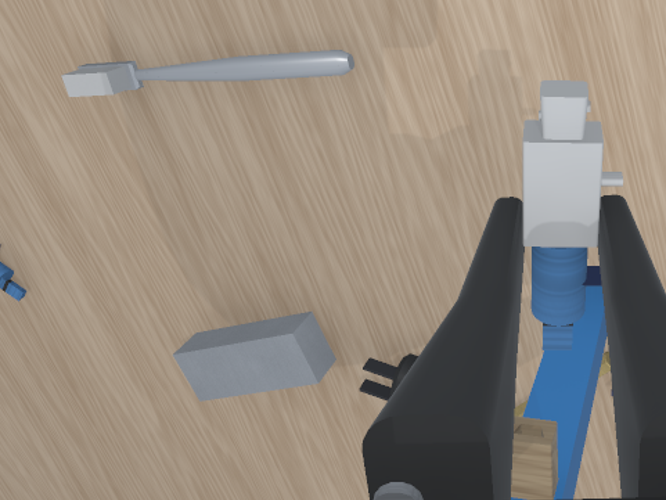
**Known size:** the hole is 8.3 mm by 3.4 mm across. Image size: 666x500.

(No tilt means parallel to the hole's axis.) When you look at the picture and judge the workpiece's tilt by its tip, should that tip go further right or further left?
The tip should go further right.
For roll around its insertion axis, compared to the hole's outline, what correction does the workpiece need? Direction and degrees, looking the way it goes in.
Clockwise 12°
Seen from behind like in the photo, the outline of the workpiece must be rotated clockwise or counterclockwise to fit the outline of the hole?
clockwise
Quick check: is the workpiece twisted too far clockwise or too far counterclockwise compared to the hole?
counterclockwise
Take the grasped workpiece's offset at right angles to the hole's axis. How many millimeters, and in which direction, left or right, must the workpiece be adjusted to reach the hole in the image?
7.4 mm, left
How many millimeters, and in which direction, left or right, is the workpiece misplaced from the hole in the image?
7.4 mm, right
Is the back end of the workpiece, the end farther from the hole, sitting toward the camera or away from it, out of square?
Toward the camera
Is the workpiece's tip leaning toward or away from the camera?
It's leaning away from the camera.
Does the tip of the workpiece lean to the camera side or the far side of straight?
It leans to the far side, by 5°.
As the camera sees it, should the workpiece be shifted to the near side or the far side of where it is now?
the far side
